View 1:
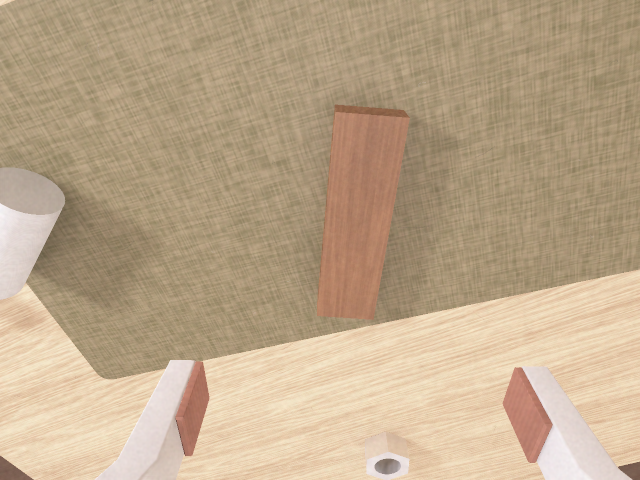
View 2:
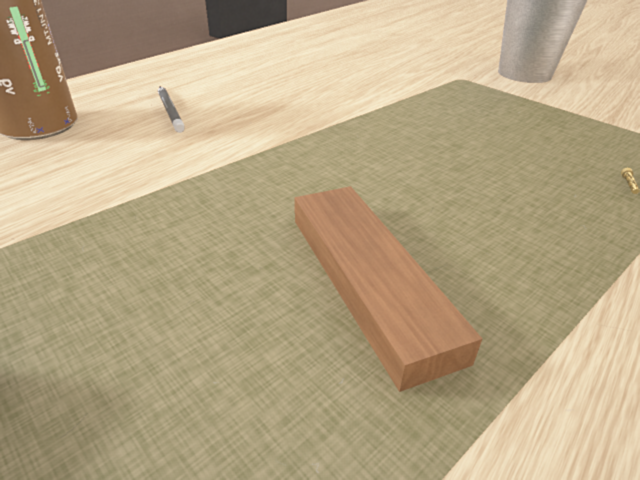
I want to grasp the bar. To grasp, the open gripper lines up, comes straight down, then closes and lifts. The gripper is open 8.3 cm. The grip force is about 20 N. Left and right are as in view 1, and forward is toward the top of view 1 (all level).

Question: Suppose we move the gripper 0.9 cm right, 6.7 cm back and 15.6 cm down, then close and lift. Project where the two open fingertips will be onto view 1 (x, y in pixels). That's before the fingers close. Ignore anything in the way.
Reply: (290, 268) and (411, 270)

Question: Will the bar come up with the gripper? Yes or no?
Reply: Yes

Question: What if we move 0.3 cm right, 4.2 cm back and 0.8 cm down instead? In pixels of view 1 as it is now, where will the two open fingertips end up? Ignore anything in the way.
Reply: (238, 447) and (479, 452)
